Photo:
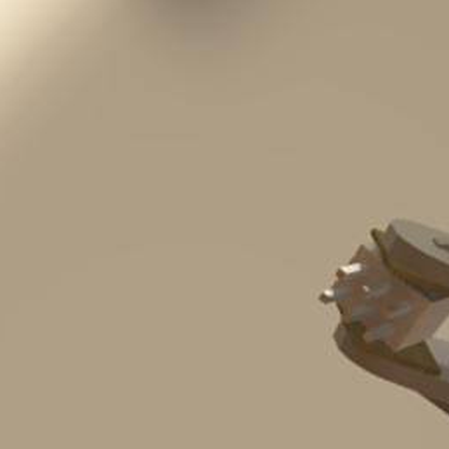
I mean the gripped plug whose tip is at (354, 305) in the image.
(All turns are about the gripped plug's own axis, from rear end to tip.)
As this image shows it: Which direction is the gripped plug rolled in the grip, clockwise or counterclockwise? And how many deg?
clockwise, 9°
